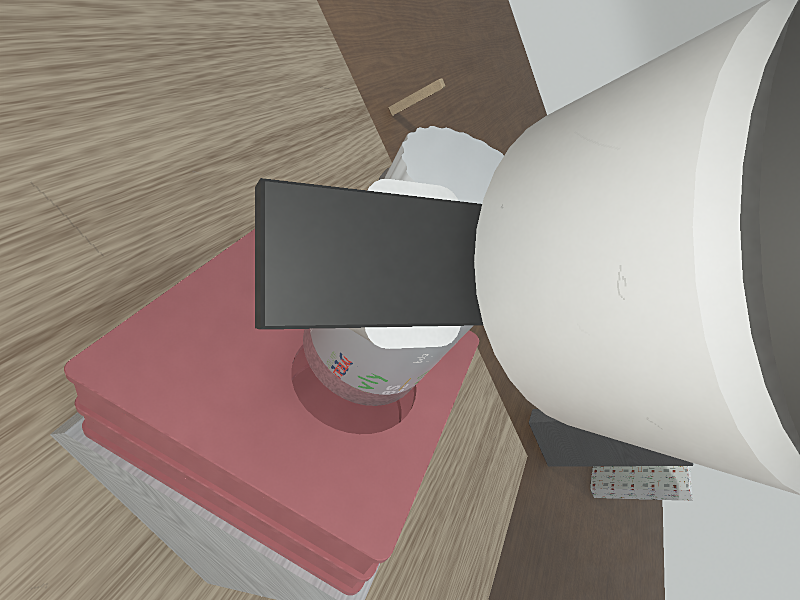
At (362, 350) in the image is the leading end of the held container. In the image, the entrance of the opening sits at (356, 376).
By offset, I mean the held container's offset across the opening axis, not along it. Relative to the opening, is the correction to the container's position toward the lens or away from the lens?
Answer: Toward the lens
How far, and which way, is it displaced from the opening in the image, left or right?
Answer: 1.6 mm left
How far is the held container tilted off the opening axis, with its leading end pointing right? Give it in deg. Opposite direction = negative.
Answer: -9
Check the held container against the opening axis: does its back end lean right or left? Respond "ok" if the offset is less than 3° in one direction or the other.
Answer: Right
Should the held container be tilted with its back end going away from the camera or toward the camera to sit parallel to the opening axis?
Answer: Away
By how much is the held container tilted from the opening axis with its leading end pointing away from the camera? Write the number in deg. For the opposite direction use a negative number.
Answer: +4
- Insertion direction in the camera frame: [-0.30, 0.68, 0.67]
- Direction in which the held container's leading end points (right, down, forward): [-0.42, 0.57, 0.70]
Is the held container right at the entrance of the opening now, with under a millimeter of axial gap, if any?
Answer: No
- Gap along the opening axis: 11.0 mm
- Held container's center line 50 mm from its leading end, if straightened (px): (397, 260)
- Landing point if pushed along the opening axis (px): (356, 366)
